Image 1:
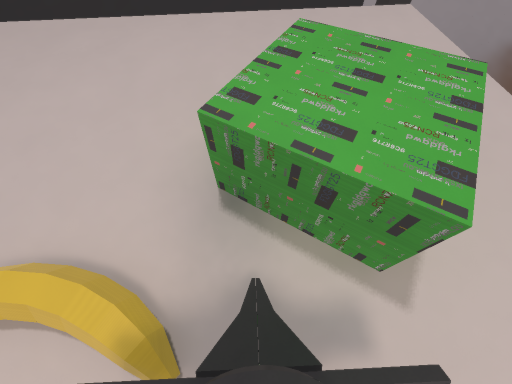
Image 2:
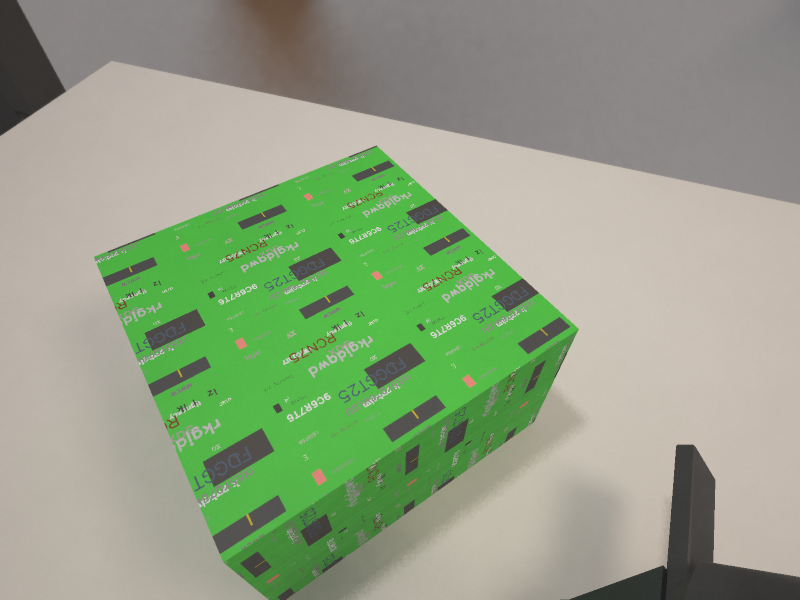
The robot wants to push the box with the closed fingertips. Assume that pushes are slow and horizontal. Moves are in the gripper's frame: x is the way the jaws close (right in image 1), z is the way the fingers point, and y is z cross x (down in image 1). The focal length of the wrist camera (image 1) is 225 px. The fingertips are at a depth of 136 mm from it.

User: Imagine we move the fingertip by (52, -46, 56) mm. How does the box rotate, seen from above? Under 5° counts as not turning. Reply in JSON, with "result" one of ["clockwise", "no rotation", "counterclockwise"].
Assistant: {"result": "no rotation"}

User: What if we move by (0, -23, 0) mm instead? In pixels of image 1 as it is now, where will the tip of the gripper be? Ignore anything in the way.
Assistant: (254, 249)

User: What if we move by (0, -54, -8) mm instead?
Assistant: (252, 203)

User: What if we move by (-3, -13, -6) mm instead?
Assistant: (250, 271)
